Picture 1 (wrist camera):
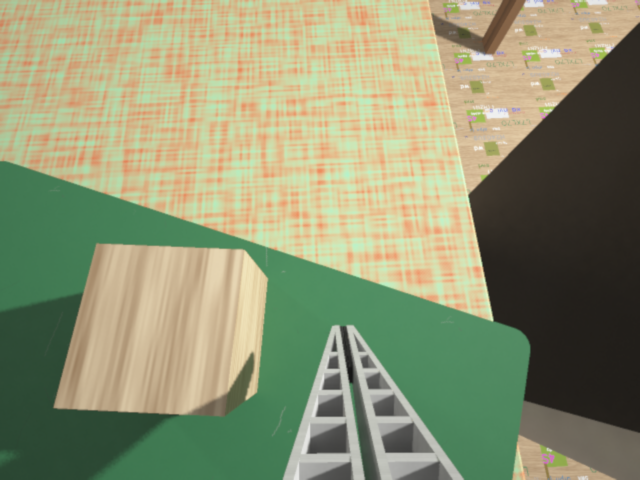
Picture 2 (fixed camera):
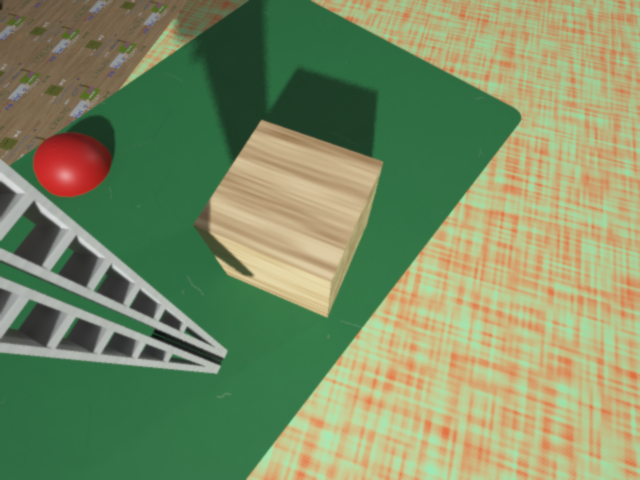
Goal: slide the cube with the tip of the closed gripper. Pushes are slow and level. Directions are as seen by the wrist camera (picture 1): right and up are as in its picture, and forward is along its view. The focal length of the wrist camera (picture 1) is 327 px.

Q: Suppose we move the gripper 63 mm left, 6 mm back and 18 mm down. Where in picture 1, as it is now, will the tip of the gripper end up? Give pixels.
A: (196, 378)

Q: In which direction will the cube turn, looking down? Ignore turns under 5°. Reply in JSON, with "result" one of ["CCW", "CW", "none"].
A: {"result": "CW"}

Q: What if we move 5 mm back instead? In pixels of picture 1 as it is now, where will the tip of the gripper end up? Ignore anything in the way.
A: (343, 336)

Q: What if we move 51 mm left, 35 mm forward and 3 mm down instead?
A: (246, 320)

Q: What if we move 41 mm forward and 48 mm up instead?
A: (337, 228)
